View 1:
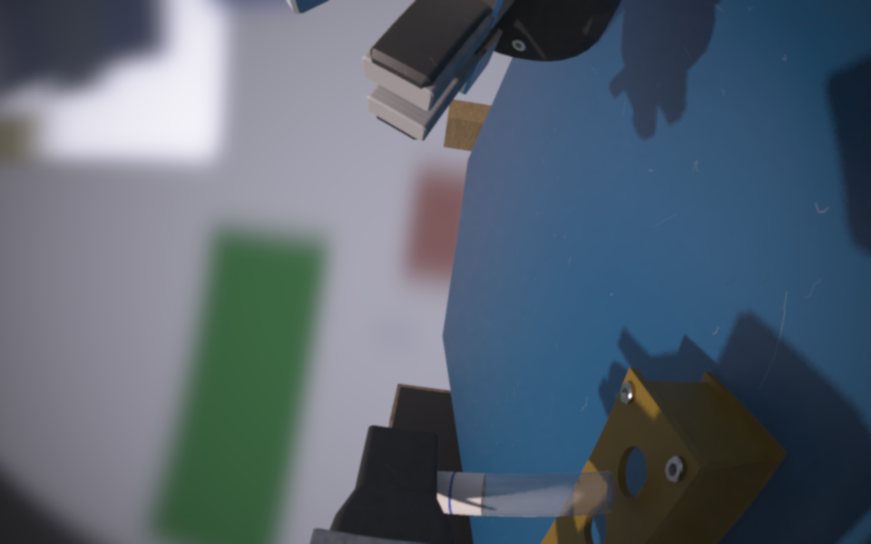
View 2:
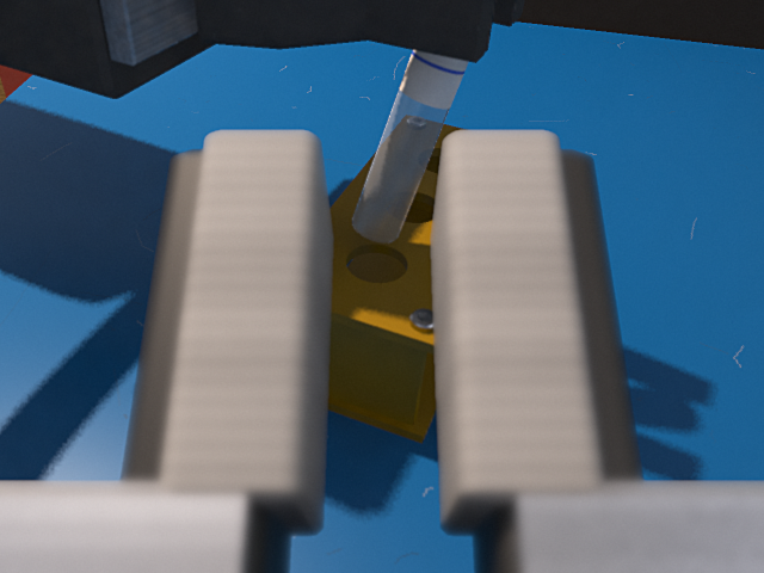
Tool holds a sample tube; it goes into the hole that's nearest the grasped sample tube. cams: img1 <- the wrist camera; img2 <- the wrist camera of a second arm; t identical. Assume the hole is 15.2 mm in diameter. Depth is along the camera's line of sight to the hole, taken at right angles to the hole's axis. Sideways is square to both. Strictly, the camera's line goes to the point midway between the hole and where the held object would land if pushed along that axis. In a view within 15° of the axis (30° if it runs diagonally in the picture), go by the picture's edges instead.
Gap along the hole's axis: 5.8 mm
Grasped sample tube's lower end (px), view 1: (611, 492)
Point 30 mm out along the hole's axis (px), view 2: (386, 156)
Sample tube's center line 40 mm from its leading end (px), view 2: (433, 75)
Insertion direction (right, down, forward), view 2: [-0.07, 0.76, 0.65]
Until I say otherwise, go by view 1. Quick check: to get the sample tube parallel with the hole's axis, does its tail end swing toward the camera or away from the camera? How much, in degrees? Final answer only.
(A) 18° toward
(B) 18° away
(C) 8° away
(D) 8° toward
A
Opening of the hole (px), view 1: (631, 472)
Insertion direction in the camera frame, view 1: [0.99, 0.14, 0.02]
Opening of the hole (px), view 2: (376, 263)
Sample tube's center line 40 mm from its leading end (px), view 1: (465, 493)
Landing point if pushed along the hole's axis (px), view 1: (628, 490)
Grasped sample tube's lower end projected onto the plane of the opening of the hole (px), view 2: (372, 249)
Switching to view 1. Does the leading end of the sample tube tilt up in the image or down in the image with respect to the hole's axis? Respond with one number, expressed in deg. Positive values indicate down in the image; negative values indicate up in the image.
-2
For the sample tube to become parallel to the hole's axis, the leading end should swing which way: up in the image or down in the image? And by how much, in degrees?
Down, 2°
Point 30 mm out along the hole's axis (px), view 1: (531, 473)
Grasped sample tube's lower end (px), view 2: (374, 231)
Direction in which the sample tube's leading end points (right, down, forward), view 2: [-0.33, 0.81, 0.48]
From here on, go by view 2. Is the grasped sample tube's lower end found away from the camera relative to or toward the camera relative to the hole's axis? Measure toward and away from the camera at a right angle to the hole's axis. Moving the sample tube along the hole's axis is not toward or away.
Away
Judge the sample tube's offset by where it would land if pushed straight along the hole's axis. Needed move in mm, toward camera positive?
5.2 mm
